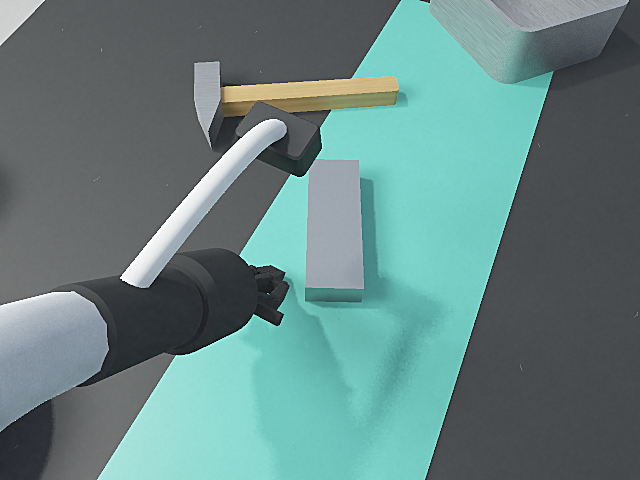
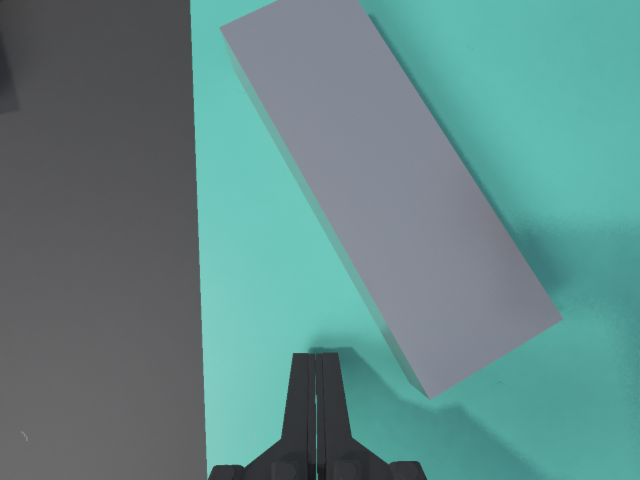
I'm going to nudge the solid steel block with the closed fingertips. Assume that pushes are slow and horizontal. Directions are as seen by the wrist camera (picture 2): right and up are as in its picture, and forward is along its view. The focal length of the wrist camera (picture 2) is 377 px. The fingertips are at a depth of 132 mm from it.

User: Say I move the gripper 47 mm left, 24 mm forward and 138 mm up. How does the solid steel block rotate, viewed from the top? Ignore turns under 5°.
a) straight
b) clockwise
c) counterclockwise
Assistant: a
